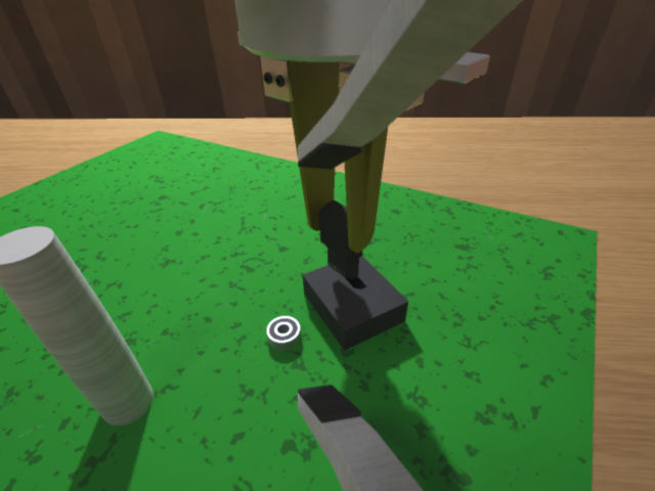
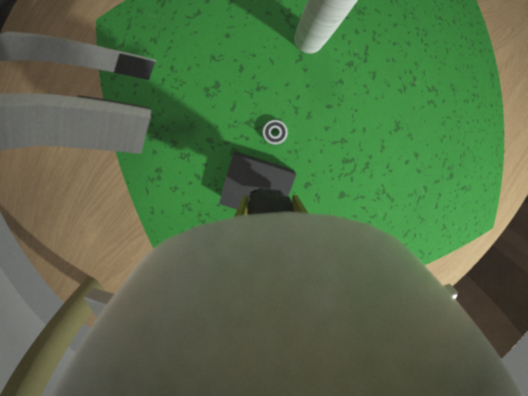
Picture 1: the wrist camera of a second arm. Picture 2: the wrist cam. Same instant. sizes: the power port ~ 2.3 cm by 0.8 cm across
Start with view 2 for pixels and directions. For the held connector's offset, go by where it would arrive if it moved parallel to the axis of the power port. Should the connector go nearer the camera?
No

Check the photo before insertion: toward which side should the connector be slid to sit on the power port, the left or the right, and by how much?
The left, 4 mm

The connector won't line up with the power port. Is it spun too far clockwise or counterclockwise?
It's spun 12° too far counterclockwise.

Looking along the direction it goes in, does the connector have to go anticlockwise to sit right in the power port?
No

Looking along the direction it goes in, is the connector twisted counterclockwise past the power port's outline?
Yes.
